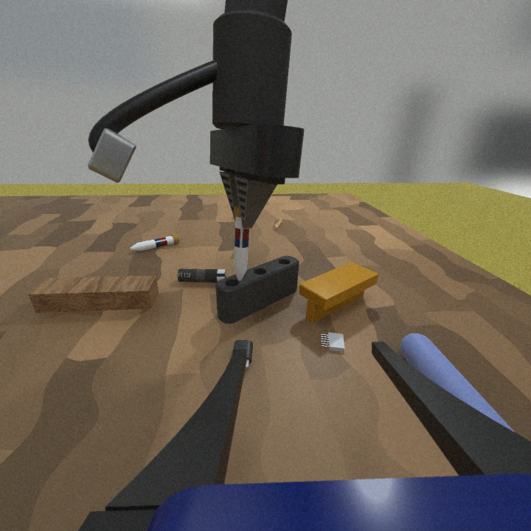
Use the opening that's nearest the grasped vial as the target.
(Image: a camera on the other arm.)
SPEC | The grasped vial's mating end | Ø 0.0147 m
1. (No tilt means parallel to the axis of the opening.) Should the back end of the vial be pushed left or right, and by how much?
Left, 4°
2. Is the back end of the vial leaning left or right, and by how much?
Right, 4°
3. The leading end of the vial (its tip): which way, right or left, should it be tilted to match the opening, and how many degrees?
Right, 4°
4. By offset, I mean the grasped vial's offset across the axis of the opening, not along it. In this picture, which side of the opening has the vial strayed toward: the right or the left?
It has strayed toward the right.
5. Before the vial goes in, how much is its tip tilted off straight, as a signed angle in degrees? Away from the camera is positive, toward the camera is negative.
-5°
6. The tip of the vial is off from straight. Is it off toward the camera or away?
toward
